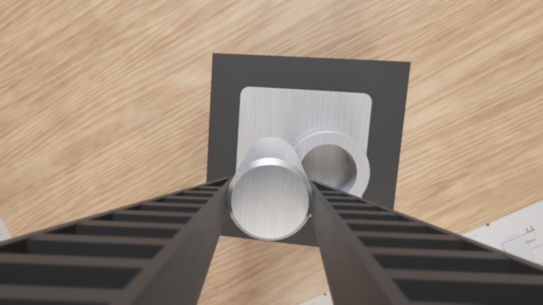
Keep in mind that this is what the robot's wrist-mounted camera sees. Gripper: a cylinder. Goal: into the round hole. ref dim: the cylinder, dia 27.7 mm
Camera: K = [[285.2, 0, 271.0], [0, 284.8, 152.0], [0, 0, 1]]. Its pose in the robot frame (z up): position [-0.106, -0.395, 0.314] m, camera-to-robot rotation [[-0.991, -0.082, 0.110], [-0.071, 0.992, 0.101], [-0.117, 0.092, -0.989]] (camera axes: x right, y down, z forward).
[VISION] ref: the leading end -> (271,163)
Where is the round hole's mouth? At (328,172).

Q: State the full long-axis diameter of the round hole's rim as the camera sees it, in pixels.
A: 57

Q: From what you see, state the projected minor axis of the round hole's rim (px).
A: 55

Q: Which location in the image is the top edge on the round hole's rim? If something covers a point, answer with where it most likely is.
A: (328,144)

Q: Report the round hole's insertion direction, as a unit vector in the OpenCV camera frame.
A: [0.12, -0.09, 0.99]

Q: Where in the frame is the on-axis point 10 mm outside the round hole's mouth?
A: (329,175)

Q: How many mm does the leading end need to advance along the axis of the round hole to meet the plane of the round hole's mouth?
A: Unclear when looking along the axis: about 0 to 14 mm. A look from the side would settle it.

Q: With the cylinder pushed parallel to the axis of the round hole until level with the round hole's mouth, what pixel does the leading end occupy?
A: (272,162)

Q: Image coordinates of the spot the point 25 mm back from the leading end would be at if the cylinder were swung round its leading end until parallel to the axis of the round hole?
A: (264,170)

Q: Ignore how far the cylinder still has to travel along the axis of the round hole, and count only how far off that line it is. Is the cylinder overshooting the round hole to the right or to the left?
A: left

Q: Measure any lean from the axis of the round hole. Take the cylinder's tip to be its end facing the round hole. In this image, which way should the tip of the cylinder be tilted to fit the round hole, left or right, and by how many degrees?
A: Right, 6 degrees

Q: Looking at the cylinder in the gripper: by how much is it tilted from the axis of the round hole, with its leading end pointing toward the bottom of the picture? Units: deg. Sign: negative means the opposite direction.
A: -5

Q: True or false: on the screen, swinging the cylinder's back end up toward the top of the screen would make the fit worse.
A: False

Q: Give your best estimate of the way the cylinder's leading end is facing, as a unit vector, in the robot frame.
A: [0.11, -0.07, -0.99]

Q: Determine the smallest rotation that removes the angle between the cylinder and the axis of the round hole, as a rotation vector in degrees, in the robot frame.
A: [4, 7, 0]

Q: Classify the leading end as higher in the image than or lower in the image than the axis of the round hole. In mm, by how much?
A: 4.9 mm higher

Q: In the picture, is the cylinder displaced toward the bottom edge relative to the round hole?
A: No

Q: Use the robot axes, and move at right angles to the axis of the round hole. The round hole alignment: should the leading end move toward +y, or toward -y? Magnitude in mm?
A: 2.8 mm +y

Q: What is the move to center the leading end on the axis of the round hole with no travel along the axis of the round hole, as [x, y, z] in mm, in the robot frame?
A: [-29.4, 2.8, 0.0]

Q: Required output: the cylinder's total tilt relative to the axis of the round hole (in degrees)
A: 8
